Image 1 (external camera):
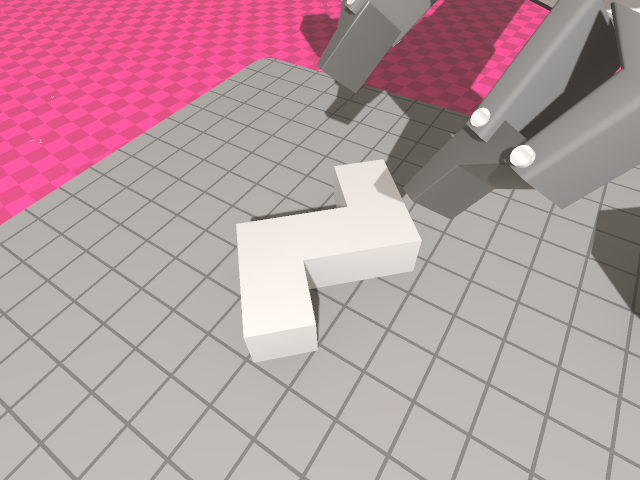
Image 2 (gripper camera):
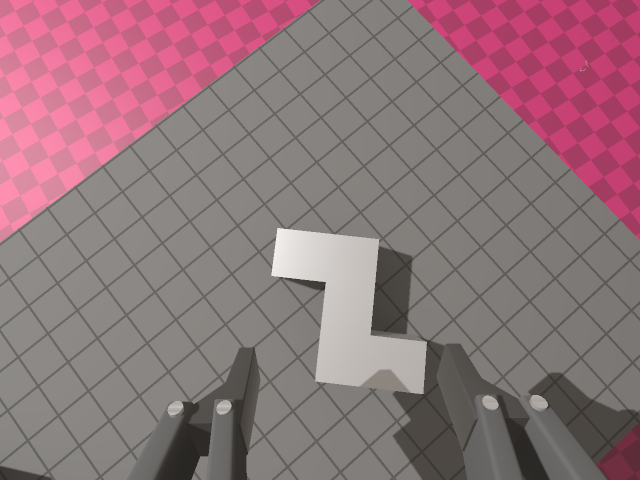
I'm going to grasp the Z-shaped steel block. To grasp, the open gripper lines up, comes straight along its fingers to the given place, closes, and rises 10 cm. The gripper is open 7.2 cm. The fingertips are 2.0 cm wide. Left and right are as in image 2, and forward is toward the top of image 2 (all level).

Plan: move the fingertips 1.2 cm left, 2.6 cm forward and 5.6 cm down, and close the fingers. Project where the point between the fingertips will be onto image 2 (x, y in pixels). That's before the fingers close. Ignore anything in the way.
[319, 293]

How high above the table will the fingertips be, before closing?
2.0 cm

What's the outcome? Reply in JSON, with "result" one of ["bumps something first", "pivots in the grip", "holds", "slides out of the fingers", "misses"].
{"result": "holds"}

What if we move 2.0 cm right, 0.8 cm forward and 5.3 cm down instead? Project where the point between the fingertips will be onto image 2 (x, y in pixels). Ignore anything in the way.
[377, 325]

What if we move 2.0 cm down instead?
[345, 352]

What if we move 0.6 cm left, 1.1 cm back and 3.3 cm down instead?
[332, 370]

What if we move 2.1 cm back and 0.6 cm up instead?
[351, 426]

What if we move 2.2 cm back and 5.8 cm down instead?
[341, 378]

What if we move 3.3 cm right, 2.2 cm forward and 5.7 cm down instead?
[397, 300]

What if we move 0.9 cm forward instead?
[348, 338]
